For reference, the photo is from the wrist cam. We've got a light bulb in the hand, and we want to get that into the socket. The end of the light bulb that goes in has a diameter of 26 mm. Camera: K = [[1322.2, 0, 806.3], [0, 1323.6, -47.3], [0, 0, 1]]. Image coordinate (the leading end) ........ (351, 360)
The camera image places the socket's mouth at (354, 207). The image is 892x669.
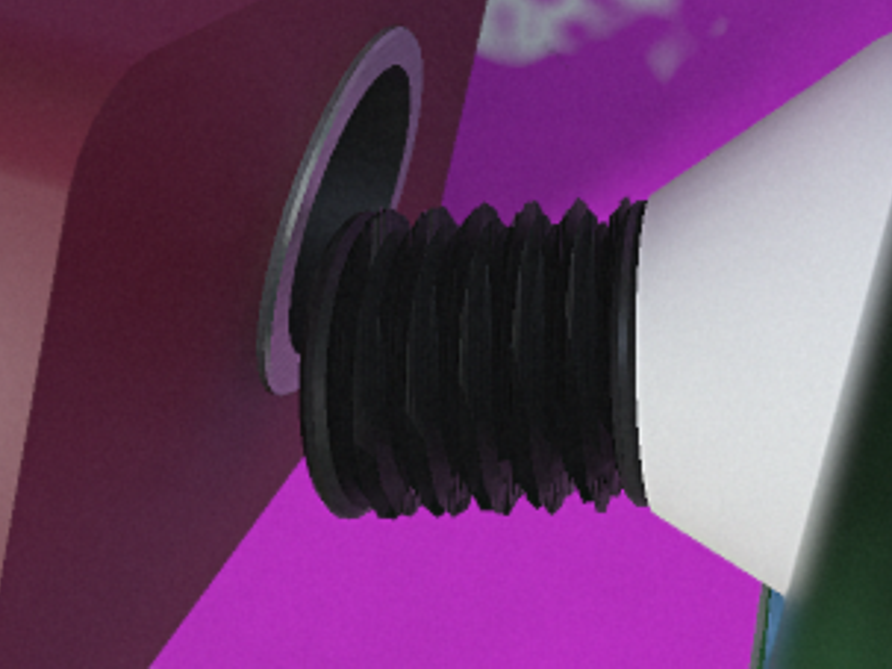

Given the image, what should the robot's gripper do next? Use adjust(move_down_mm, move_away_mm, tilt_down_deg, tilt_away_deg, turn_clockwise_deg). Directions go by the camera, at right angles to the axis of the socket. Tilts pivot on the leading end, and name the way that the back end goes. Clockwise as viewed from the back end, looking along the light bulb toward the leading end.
adjust(-12.7, 6.7, 16, 6, 0)
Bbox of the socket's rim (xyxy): [288, 66, 410, 355]
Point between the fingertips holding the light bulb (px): (876, 259)
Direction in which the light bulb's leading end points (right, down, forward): [-1.00, 0.04, 0.00]
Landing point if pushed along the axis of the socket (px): (285, 343)
